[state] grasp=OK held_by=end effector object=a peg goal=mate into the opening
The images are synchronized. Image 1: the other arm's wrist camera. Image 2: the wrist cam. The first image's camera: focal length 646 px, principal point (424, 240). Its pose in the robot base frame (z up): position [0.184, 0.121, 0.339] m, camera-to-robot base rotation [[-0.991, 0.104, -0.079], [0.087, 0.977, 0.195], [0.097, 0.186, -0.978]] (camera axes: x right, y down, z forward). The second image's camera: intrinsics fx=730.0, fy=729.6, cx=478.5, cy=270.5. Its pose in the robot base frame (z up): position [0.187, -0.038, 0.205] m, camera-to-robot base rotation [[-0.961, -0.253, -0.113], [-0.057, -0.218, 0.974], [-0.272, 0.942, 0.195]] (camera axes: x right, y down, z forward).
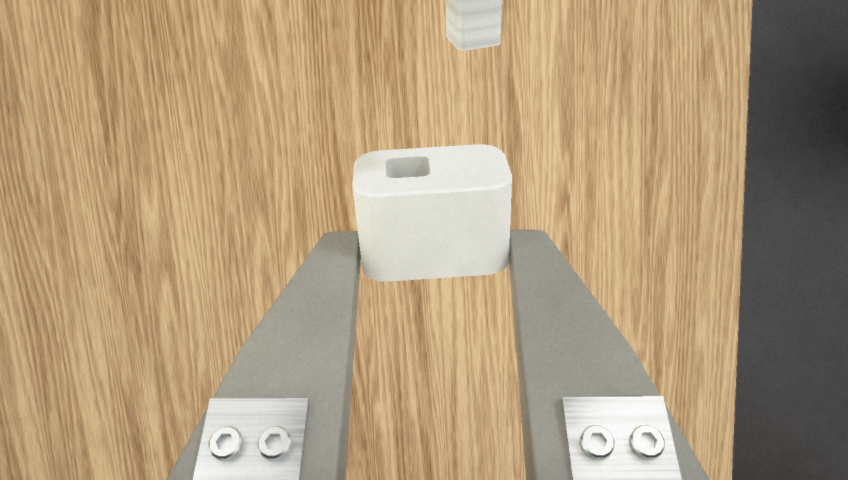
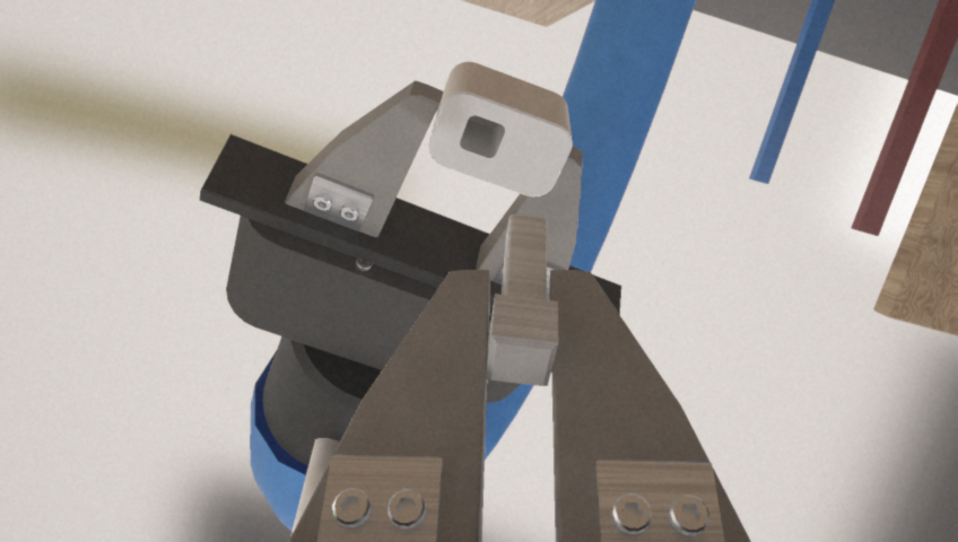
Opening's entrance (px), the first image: (407, 166)
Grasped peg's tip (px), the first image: (472, 39)
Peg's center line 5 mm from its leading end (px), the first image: (473, 10)
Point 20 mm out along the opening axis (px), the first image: (401, 70)
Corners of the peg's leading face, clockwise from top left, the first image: (444, 34), (485, 28), (502, 44), (459, 51)
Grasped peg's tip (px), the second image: (526, 231)
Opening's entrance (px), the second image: (482, 137)
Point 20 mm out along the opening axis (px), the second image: (477, 177)
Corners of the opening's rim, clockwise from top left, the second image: (470, 113), (507, 126), (493, 160), (457, 147)
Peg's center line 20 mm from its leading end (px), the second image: (523, 296)
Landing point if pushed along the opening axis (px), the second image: (525, 173)
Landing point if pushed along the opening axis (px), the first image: (472, 174)

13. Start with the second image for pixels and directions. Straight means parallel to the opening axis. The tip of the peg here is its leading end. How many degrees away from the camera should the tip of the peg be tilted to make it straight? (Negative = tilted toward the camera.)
6°

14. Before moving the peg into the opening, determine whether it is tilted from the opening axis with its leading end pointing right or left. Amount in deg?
1° right

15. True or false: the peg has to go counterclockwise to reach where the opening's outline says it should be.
False.

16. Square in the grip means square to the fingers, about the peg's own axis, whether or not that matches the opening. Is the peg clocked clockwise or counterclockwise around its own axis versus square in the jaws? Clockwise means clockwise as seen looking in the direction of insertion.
Clockwise

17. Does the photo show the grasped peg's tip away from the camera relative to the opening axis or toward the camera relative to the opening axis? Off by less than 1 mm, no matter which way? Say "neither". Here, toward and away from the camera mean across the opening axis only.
Away

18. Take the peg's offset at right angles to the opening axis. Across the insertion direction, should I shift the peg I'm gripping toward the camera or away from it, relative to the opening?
I should shift it toward the camera.

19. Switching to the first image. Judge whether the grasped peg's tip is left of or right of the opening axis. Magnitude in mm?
12.9 mm right

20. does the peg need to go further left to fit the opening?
yes
